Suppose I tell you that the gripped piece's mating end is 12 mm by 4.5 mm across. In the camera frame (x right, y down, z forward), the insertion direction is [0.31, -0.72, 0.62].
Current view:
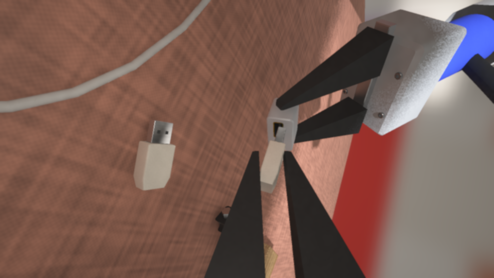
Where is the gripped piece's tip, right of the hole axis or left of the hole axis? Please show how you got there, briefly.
Tip at [281, 132], hole at [278, 130]
Gap along the axis ≈ 3.1 mm
Pushed straight in, it lands at [282, 129]
Its miss has a component of 4.0 px right
Scale that way ≈ 1.61 px/mm
Offset = 4.0 / 1.61 = 2.5 mm
=> right

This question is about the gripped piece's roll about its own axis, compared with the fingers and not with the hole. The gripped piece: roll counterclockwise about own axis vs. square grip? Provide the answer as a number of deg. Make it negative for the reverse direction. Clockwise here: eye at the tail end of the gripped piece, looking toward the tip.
3

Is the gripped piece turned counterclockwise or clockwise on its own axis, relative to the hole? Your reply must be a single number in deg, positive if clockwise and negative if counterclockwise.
6

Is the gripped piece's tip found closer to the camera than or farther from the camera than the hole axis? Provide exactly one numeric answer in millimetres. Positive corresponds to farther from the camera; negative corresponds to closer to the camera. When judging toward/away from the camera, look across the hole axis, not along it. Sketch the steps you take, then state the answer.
Tip at [281, 132], hole at [278, 130]
Gap along the axis ≈ 3.1 mm
Pushed straight in, it lands at [282, 129]
Its miss has a component of 2.2 px closer to the camera
Scale that way ≈ 1.11 px/mm
Offset = 2.2 / 1.11 = 2.0 mm
=> -2.0

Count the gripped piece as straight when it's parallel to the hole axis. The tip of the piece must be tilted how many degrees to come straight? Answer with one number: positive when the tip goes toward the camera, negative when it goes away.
-8°
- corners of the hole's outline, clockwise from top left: [274, 122], [282, 123], [282, 137], [274, 136]
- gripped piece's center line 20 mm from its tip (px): [273, 160]
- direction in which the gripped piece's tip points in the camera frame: [0.31, -0.81, 0.50]
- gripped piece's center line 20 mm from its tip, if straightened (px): [274, 158]
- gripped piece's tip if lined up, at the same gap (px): [277, 133]
